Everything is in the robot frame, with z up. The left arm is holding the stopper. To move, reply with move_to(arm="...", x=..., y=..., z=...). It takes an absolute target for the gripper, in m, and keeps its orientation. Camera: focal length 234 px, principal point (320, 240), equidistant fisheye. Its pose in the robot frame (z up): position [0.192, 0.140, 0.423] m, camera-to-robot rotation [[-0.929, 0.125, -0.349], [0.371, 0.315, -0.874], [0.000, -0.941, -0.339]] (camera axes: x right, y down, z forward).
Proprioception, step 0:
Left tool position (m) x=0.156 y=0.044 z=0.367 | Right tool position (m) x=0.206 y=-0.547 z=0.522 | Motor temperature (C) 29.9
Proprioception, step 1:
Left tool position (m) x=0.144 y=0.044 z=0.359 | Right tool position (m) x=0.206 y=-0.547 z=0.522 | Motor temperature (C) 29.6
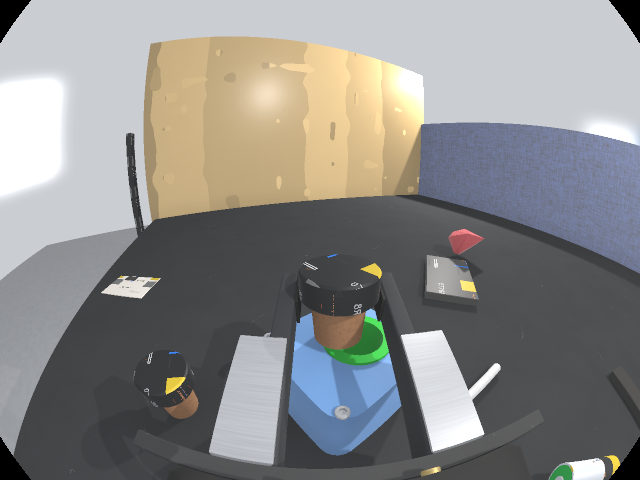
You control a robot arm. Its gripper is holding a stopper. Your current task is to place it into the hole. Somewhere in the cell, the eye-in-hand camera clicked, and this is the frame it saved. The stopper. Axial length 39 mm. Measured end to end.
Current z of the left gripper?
0.359 m
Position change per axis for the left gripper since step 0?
x=-0.012 y=0.000 z=-0.008
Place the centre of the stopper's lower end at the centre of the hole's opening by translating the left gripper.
move_to(arm="left", x=0.134, y=0.048, z=0.356)
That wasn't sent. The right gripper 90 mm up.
move_to(arm="right", x=0.206, y=-0.547, z=0.612)
